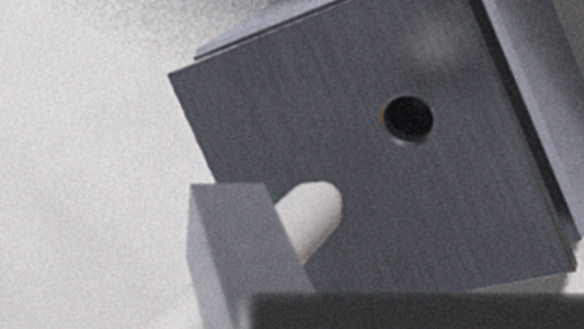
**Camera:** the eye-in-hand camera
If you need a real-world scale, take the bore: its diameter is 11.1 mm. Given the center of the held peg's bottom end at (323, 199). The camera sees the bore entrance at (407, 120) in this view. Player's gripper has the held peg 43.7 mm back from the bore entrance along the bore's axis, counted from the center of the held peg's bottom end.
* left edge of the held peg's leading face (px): (306, 194)
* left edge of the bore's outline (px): (382, 115)
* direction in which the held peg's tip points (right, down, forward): [0.55, -0.26, 0.80]
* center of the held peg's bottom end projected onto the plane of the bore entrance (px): (380, 127)
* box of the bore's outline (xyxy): [382, 96, 433, 142]
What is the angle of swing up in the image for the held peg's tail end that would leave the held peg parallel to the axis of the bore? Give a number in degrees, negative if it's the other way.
-3
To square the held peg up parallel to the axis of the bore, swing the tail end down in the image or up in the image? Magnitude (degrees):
down, 3 degrees
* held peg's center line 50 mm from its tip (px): (219, 303)
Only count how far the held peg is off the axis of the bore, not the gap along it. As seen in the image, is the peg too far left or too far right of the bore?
Too far left
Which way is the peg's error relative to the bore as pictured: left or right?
Left
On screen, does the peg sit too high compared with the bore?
No
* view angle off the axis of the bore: 22 degrees
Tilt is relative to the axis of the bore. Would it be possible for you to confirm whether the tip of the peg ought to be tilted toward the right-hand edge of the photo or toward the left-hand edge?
It ought to be tilted toward the left-hand edge.
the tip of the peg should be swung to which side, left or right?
left
